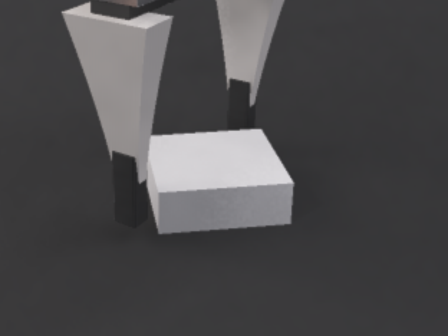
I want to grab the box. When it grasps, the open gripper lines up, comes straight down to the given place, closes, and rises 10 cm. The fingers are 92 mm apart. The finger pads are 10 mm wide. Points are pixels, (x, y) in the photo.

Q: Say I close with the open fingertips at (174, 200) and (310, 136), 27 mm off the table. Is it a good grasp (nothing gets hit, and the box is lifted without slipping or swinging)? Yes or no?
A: No
